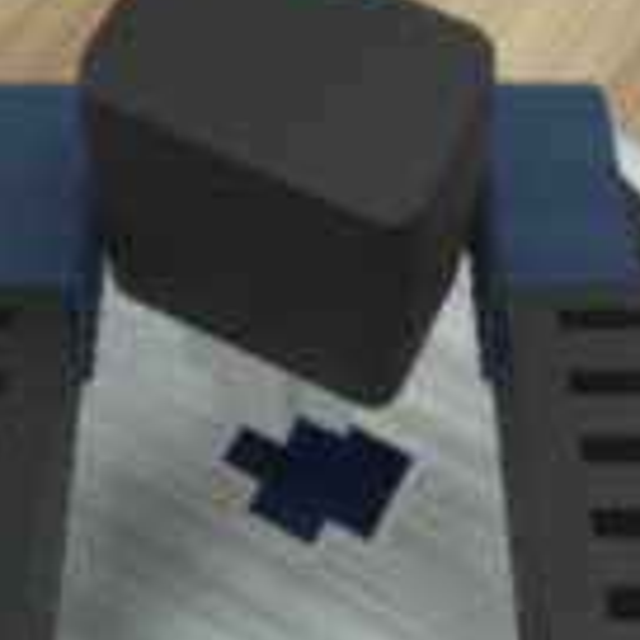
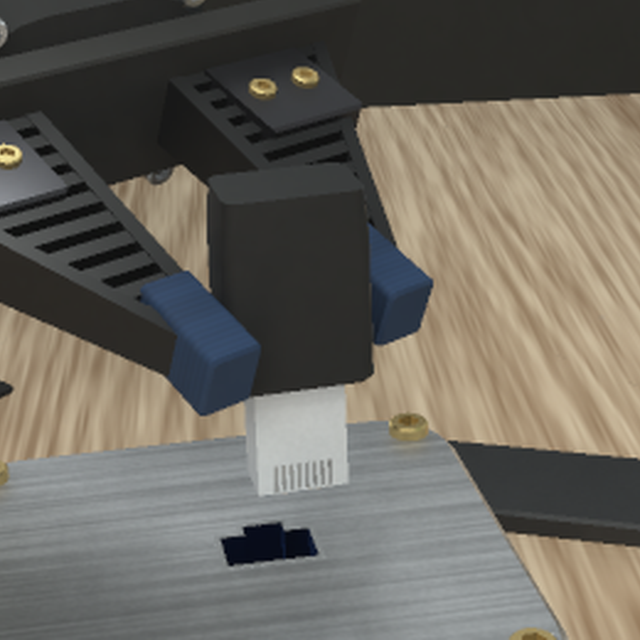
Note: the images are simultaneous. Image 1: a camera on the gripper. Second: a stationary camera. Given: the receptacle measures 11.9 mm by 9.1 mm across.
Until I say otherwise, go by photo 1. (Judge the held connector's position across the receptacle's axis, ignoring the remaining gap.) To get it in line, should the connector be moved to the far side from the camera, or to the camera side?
To the camera side, 3.8 mm.
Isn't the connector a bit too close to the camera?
No
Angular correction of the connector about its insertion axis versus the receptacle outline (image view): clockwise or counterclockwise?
clockwise
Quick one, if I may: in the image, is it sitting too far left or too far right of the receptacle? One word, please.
left
